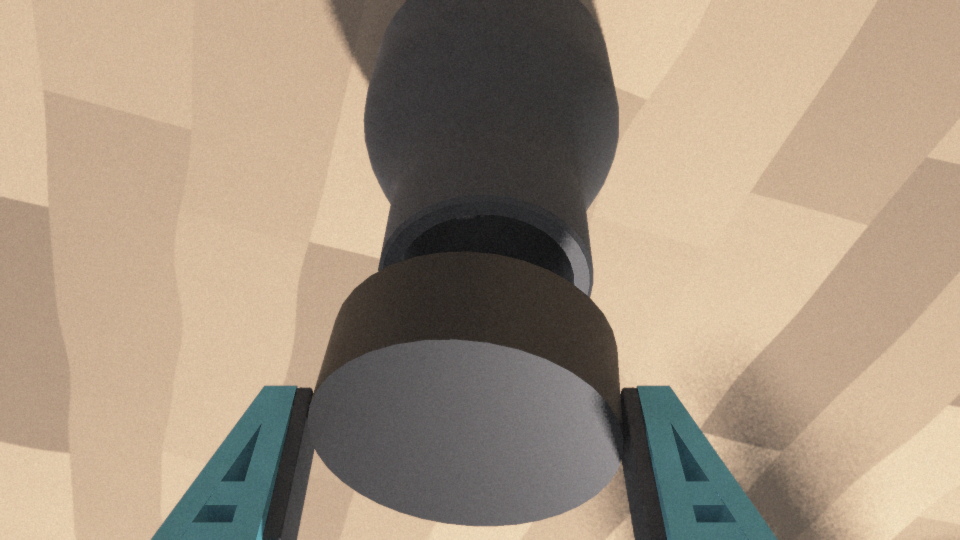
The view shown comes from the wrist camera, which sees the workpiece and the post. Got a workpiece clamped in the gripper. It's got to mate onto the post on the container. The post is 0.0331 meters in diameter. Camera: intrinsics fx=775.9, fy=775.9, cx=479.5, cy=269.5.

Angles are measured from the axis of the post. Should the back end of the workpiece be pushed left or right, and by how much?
Right, 2.9°

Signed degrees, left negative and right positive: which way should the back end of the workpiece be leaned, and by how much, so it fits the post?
+2.9°

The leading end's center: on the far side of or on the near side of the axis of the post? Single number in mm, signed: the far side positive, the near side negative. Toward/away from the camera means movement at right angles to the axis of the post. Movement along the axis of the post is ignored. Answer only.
0.4
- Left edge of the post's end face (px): x=382, y=280

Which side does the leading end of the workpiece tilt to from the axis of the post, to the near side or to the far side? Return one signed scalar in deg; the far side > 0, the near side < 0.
-1.4

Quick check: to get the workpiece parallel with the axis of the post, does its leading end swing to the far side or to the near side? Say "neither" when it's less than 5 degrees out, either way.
neither
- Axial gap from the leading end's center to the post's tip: 14.4 mm
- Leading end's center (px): x=474, y=356
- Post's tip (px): x=485, y=285
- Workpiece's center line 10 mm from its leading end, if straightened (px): x=471, y=413
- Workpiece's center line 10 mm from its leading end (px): x=467, y=414
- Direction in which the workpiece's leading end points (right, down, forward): [0.08, -0.68, 0.73]
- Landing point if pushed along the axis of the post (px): x=477, y=286
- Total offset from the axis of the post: 1.3 mm
